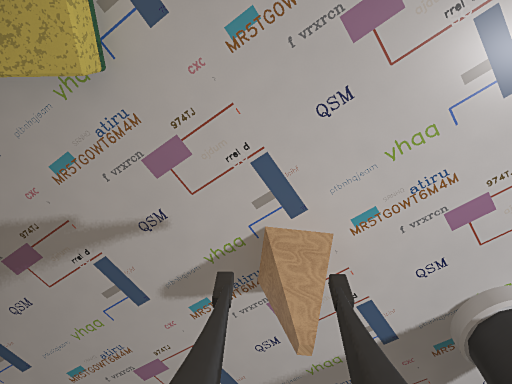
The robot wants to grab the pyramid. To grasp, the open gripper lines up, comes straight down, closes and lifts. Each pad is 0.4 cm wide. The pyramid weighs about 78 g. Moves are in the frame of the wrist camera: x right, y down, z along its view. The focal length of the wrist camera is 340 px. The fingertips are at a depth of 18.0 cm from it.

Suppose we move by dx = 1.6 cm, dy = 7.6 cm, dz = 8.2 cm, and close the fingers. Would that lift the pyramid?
No.

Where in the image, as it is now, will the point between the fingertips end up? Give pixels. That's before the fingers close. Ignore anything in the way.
[294, 349]

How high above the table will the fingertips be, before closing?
6.1 cm

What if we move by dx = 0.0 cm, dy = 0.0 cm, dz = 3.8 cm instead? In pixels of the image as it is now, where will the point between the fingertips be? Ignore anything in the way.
[276, 262]

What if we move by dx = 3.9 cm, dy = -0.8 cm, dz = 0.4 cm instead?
[351, 261]

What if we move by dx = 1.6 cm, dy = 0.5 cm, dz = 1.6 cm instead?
[307, 279]

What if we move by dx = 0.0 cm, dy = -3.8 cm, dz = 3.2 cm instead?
[277, 204]

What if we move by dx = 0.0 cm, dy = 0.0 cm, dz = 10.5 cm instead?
[271, 246]

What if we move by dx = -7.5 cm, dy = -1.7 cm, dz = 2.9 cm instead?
[155, 238]

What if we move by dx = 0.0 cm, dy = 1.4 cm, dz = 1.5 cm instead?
[279, 295]
